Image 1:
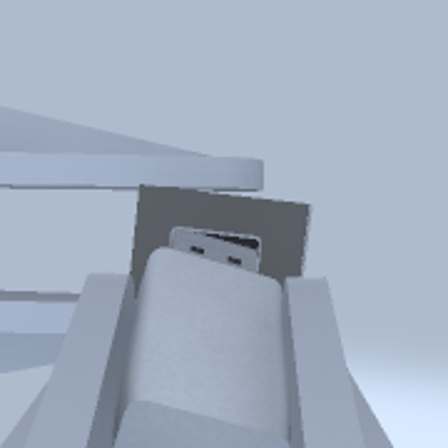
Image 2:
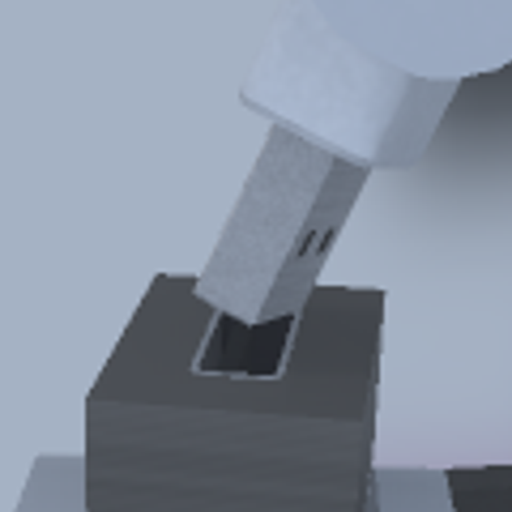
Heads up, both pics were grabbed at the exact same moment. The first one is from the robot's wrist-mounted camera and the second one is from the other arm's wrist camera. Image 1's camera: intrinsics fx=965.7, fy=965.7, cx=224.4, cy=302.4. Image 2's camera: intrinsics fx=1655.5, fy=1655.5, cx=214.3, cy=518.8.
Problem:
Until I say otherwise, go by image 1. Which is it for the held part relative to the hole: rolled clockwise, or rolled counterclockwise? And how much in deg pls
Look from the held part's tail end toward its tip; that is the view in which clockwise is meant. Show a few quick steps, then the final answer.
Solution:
Across its tip, its midline runs from (171, 239) to (251, 263)
Matched to the hole, that would run from (170, 248) to (253, 254)
So it's rolled about 13° clockwise
Answer: Clockwise, 13 degrees
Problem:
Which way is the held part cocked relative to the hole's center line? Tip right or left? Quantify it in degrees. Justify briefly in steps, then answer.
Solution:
Tip at (212, 251)
30 mm back along its center line: (205, 364)
If it were straight, that would be at (172, 260)
The difference has a component of 29.0 px right
At about 8.61 px/mm, that's 29.0 / 8.61 = 3.4 mm
Its tail end leans asin(3.4 / 30) = 7° that way, so its tip points left
Answer: Left, 7 degrees
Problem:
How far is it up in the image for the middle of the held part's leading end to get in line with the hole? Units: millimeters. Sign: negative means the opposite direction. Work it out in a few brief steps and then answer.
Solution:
Tip at (212, 251), hole at (214, 251)
Gap along the axis ≈ 2.5 mm
Pushed straight in, it lands at (214, 250)
Its miss has a component of 0.8 px up in the image
Scale that way ≈ 6.86 px/mm
Offset = 0.8 / 6.86 = 0.1 mm
Answer: -0.1
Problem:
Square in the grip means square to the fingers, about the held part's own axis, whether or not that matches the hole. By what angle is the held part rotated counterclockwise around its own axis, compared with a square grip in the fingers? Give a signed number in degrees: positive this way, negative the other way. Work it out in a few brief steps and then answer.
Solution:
Across its tip, its midline runs from (171, 239) to (251, 263)
Square in the fingers, that would run from (170, 250) to (253, 252)
So it's rolled about 16° clockwise
Answer: -16
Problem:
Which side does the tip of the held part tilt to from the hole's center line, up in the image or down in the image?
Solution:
Up
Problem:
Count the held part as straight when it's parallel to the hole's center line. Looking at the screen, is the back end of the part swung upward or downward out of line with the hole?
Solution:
downward
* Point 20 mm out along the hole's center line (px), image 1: (191, 257)
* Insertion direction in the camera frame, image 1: [0.14, -0.09, 0.99]
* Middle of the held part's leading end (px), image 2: (248, 304)
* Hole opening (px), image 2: (248, 339)
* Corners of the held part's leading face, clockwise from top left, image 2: (190, 294), (245, 282), (300, 313), (251, 328)
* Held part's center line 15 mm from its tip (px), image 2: (351, 93)
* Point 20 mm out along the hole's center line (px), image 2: (259, 32)
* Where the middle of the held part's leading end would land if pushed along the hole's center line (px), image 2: (246, 339)
